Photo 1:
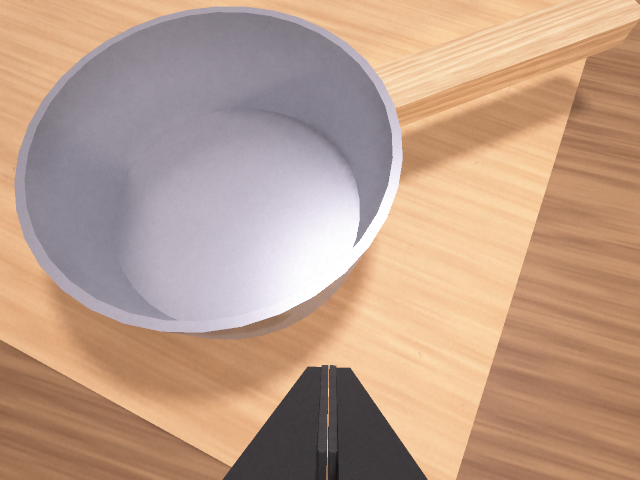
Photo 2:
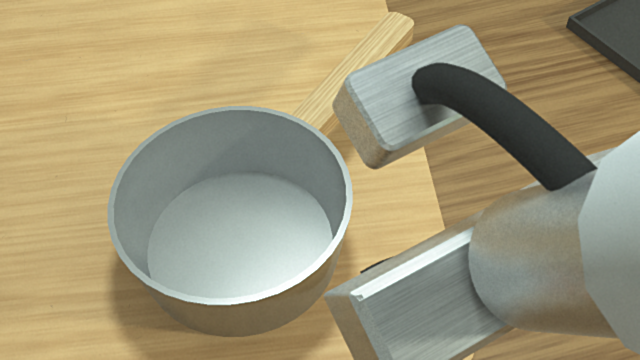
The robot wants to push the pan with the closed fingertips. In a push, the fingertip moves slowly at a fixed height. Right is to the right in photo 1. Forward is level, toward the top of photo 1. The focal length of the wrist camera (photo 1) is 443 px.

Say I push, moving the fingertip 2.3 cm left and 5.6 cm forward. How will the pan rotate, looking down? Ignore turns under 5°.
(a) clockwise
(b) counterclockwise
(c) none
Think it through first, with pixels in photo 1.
The push goes from (328, 378) to (262, 216).
In photo 1, it goes mostly up.
The center of mass is at (247, 182). Projected to the push's height, it's at (237, 148).
The push's line passes through the center of mass.
Pushing up, through the center of mass, slides it with almost no turn.
Answer: c

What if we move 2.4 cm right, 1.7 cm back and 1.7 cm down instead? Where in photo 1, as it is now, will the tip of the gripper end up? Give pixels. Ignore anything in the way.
(402, 438)

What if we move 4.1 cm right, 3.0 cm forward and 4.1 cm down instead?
(425, 313)
